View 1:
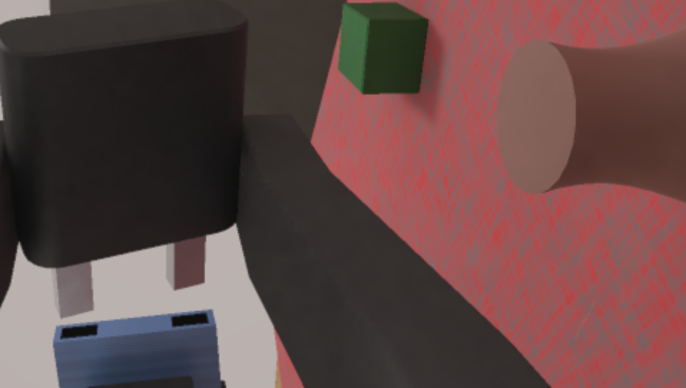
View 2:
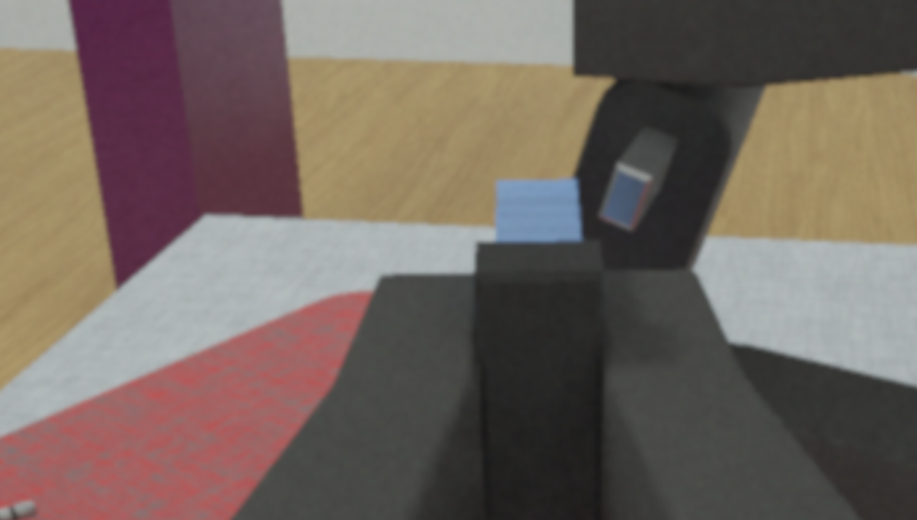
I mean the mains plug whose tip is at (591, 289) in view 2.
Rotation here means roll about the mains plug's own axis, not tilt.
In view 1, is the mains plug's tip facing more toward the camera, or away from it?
Away

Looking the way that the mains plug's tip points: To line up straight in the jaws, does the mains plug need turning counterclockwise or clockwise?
Clockwise

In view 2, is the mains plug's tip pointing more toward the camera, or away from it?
Toward

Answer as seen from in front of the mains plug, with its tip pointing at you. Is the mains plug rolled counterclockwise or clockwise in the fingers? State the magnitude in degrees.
18.0° clockwise

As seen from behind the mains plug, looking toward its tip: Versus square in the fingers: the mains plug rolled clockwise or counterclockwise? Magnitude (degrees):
18.0° counterclockwise

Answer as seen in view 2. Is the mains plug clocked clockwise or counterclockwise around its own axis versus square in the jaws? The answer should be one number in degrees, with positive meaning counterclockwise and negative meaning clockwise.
-18.0
